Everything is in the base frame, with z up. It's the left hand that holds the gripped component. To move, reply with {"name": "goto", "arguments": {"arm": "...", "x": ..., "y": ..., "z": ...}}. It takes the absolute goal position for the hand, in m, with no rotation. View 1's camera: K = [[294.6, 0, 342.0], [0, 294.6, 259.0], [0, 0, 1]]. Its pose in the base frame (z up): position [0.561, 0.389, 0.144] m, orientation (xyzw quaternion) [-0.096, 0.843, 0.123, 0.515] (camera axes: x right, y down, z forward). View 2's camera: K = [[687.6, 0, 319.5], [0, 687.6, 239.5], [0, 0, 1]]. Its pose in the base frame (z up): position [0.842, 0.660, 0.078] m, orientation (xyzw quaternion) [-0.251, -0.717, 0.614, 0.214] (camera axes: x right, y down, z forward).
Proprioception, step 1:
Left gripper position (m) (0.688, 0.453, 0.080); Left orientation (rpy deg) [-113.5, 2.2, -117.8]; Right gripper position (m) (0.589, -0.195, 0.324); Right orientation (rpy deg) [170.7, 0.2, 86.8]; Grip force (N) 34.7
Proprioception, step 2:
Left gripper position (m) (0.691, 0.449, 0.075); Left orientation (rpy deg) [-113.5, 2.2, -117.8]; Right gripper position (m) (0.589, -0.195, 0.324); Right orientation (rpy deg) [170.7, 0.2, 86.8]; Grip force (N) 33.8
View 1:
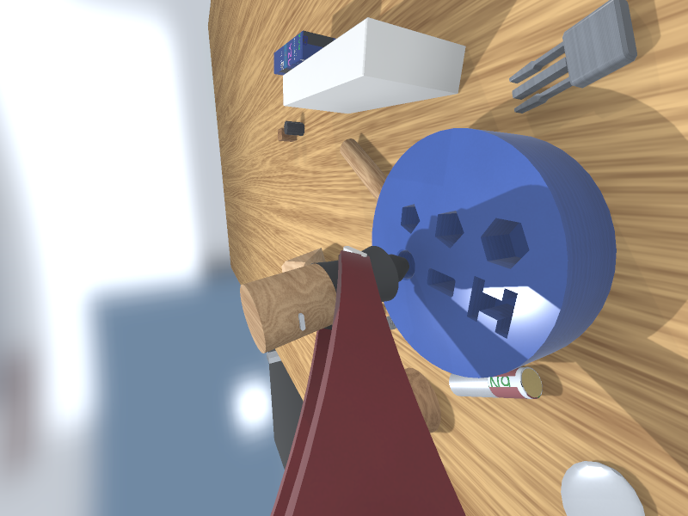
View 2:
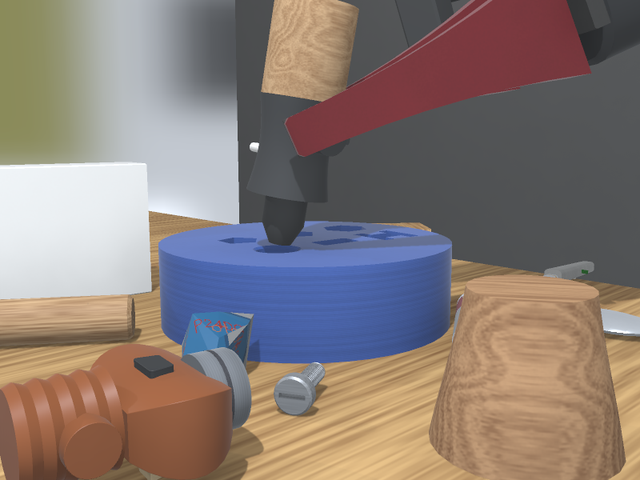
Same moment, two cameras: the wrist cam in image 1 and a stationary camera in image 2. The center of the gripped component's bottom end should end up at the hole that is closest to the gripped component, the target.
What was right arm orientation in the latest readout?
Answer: [170.7, 0.2, 86.8]
